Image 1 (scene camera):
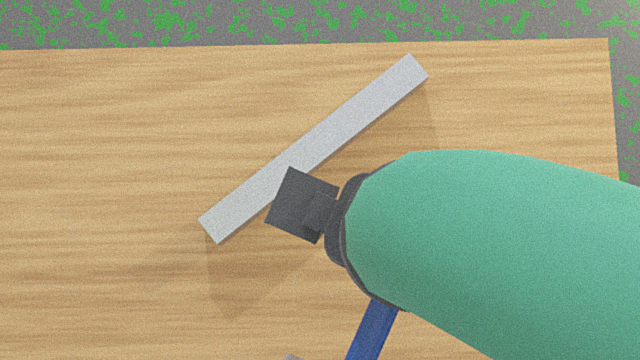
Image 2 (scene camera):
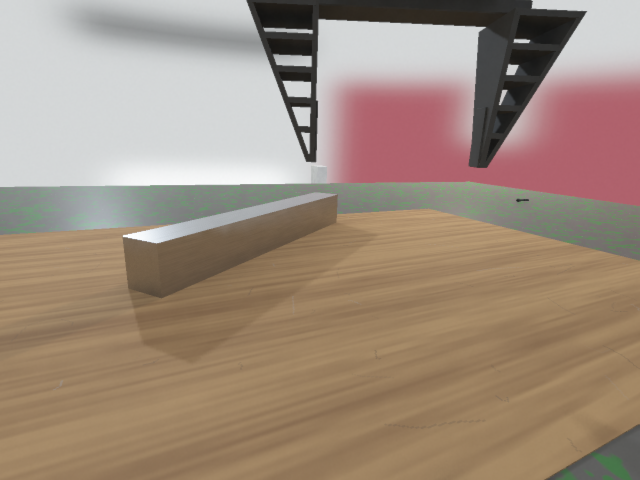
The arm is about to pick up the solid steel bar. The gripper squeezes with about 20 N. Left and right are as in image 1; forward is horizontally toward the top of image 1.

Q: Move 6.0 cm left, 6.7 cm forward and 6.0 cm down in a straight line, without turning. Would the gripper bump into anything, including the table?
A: Yes.
